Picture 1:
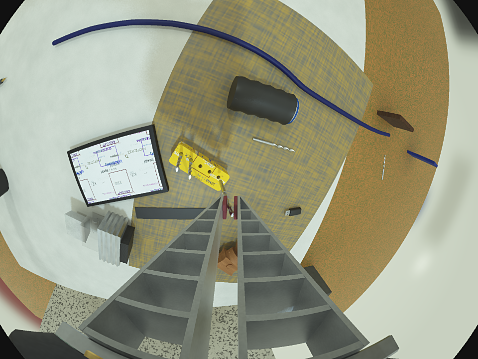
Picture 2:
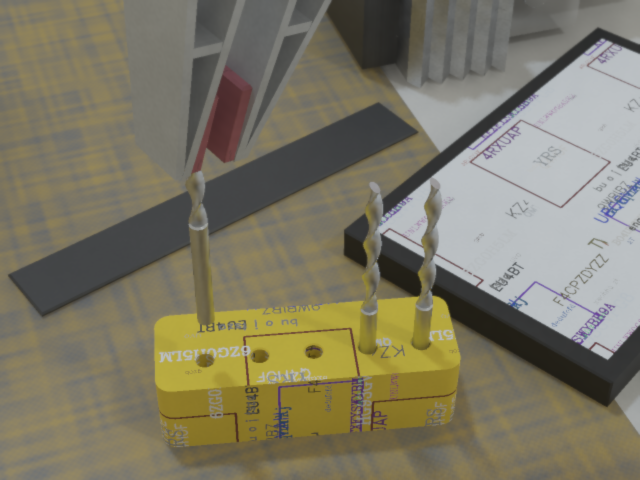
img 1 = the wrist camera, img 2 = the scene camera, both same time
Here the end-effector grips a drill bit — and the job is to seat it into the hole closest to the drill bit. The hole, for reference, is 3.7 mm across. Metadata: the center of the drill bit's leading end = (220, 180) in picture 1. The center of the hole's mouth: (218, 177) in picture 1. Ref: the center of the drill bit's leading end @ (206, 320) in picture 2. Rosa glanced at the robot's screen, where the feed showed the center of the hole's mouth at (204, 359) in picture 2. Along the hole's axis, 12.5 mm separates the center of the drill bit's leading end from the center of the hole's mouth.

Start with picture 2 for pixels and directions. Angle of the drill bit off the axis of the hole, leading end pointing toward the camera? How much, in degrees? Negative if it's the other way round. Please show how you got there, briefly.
Leading end at (206, 320)
30 mm back along its center line: (196, 201)
If it were straight, that would be at (196, 201)
The difference has a component of 0.0 px away from the camera
At about 3.71 px/mm, that's 0.0 / 3.71 = 0.0 mm
Its tail end leans asin(0.0 / 30) = 0° that way
Final answer: 0
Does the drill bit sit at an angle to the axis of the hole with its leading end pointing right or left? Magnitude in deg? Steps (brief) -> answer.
Leading end at (206, 320)
30 mm back along its center line: (196, 201)
If it were straight, that would be at (196, 201)
The difference has a component of 0.0 px left
At about 5.74 px/mm, that's 0.0 / 5.74 = 0.0 mm
Its tail end leans asin(0.0 / 30) = 0° that way
Final answer: 0°
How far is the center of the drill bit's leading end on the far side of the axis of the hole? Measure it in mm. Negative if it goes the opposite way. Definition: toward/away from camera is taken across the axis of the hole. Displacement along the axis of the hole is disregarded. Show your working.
Picture 2: leading end at (206, 320), hole at (204, 359)
Picture 1: leading end at (220, 180), hole at (218, 177)
Let g be the gap along the axis, d the offset away from picture 2's camera, and s the offset to the right in picture 2
s ≈ 0.9 mm
In picture 2 it looks 7.4 mm out along the axis: 0.67 g + 0.74 d = 7.4
In picture 1 it looks 0.4 mm across the axis (right is positive): -0.79 d - 0.62 s = 0.4
Solving: g = 12.4 mm, d = -1.2 mm
Final answer: -1.2
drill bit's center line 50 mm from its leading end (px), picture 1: (230, 210)
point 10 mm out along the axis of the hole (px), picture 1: (219, 181)
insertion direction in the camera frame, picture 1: [-0.24, -0.39, 0.89]
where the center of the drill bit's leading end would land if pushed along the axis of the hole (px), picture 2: (209, 363)
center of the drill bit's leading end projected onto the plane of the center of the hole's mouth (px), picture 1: (218, 175)
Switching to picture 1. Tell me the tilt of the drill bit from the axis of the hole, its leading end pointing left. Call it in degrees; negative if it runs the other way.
0
